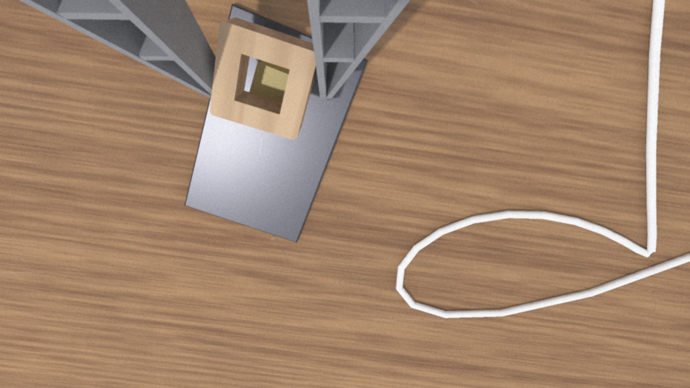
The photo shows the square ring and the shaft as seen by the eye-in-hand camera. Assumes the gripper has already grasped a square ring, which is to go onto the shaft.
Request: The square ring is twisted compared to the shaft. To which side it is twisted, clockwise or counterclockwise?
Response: Counterclockwise
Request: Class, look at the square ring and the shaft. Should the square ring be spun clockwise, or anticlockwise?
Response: clockwise
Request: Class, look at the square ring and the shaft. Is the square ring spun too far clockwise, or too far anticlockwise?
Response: anticlockwise
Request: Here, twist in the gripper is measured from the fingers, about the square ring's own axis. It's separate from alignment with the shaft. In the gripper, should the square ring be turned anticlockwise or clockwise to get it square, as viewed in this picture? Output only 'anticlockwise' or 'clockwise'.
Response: anticlockwise
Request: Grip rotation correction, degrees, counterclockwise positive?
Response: +16.4°
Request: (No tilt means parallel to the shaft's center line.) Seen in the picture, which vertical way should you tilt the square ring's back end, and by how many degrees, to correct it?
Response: Up, 8.3°
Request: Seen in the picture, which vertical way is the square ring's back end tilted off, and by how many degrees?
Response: Down, 8.3°
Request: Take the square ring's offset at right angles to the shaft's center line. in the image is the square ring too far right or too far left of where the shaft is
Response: too far right
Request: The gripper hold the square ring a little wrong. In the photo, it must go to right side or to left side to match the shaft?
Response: Left side
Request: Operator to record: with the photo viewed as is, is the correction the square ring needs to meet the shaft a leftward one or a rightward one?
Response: Leftward
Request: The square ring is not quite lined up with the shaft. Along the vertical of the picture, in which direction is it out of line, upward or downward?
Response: Upward
